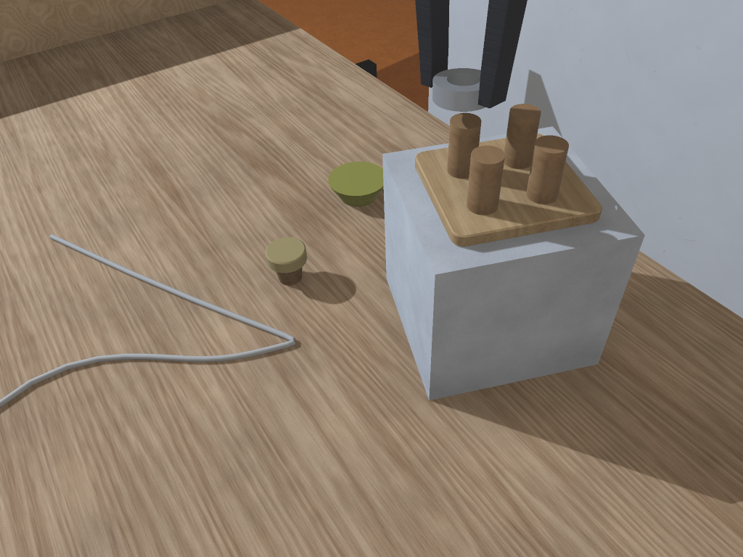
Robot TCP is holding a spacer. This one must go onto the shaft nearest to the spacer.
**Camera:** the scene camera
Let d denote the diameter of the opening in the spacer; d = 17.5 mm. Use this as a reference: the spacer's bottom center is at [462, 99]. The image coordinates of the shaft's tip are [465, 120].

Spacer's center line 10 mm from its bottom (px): [463, 80]
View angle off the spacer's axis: 67°
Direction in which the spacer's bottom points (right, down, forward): [0.04, 0.77, 0.64]
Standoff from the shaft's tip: 11 mm
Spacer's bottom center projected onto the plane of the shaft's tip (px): [461, 117]
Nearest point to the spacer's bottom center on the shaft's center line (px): [467, 102]

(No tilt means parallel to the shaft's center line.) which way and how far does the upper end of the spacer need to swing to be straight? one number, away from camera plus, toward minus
-5°

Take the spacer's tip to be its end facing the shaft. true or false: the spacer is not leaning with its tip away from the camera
true

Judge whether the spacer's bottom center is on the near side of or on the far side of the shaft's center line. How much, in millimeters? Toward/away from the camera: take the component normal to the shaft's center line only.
Far side, 4 mm

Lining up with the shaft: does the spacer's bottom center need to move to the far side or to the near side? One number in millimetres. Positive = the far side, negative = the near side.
-4

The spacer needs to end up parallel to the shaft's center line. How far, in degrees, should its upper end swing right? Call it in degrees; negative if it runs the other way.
0

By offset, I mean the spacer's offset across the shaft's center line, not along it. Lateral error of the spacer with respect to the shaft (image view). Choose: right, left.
Left

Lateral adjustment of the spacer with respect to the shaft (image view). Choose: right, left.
Right
